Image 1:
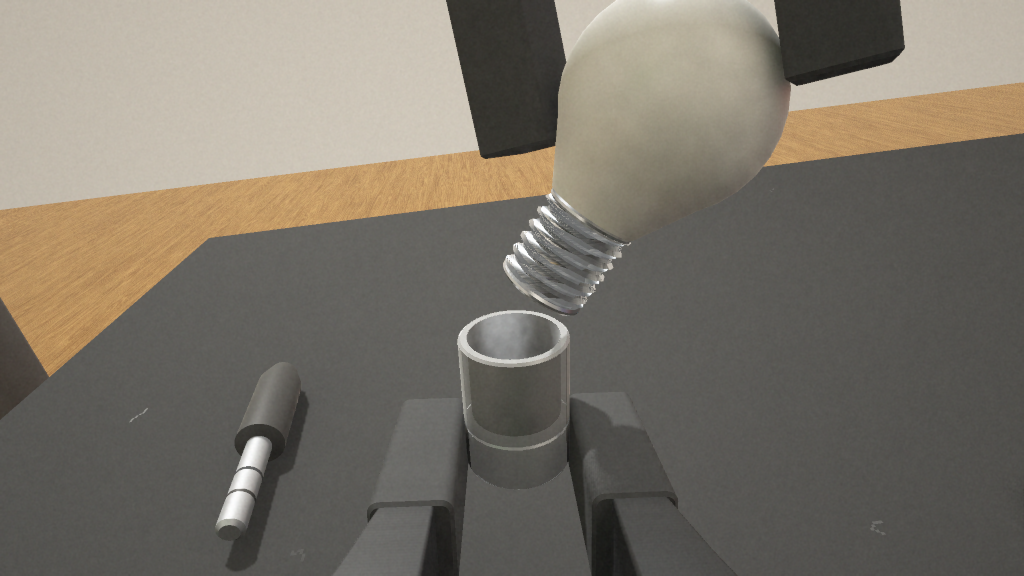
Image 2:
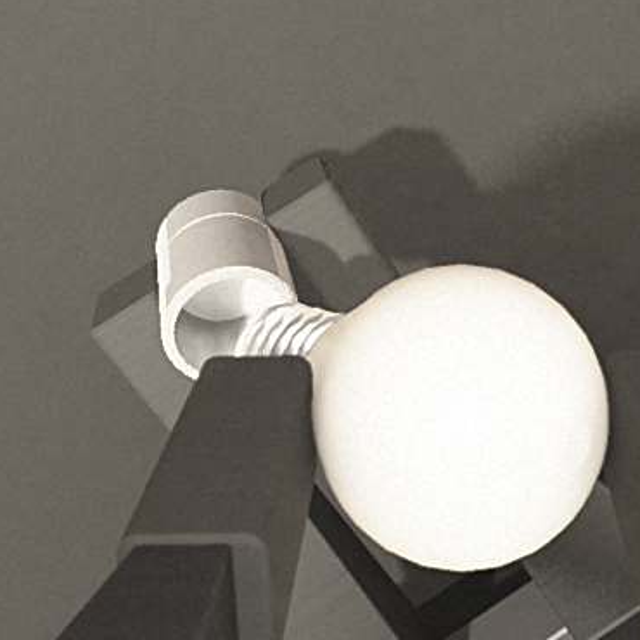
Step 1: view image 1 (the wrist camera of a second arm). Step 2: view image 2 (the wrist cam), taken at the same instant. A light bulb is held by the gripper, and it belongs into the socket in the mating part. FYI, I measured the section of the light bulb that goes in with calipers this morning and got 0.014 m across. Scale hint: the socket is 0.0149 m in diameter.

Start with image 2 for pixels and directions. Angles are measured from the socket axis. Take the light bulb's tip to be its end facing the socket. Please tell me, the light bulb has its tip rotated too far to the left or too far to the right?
Too far to the left.
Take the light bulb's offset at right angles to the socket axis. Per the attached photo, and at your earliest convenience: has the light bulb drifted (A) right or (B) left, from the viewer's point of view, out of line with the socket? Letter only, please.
A
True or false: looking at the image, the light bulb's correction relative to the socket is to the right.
False
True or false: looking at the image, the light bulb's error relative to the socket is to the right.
True
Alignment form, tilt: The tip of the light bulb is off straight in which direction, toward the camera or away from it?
The tip is off straight by 14.3° away from the camera.
